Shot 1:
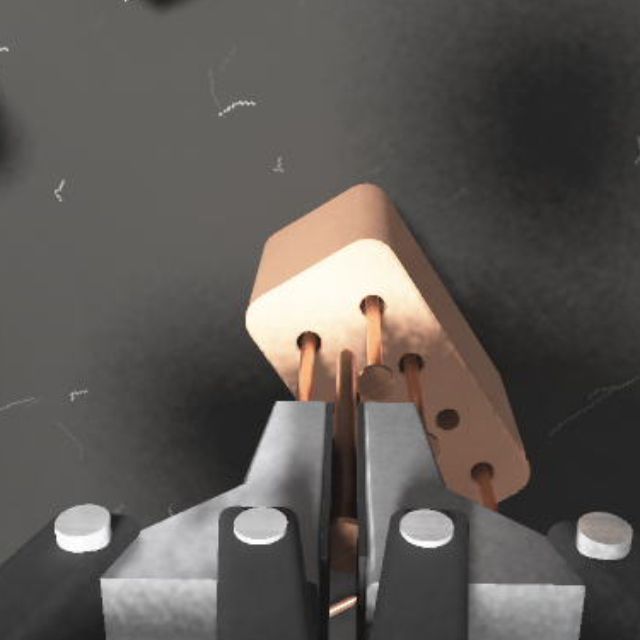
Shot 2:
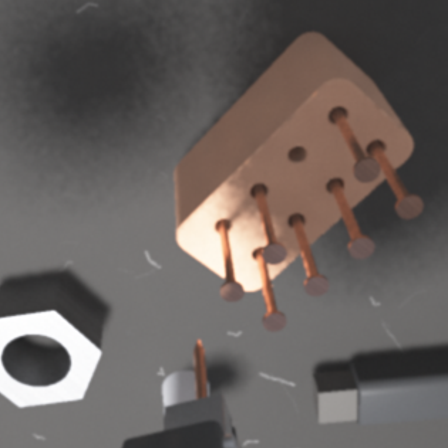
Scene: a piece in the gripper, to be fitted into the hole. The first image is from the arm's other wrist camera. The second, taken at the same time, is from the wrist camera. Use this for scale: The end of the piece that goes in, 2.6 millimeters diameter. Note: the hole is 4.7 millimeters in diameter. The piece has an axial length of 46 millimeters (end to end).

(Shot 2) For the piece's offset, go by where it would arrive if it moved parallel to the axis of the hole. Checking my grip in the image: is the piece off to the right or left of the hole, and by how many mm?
Left, 32.1 mm

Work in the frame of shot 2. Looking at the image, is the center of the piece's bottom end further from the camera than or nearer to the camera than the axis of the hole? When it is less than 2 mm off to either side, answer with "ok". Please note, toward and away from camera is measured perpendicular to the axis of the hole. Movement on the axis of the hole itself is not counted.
further

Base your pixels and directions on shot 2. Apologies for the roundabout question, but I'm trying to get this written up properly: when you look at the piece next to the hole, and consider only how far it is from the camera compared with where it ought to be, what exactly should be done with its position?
Move it closer to the camera
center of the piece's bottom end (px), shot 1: (346, 347)
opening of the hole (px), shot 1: (447, 420)
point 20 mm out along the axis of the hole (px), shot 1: (458, 478)
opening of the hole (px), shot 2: (297, 154)
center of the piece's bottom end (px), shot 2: (198, 340)
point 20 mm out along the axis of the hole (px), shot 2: (311, 192)
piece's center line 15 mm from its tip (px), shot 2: (200, 384)
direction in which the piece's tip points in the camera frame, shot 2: [0.02, -0.54, 0.84]
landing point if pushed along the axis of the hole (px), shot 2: (192, 249)
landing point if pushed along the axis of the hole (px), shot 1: (348, 255)

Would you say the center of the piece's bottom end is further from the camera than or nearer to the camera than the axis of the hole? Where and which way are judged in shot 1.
nearer

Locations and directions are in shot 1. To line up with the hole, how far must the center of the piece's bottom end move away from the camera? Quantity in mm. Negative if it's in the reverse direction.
36.0
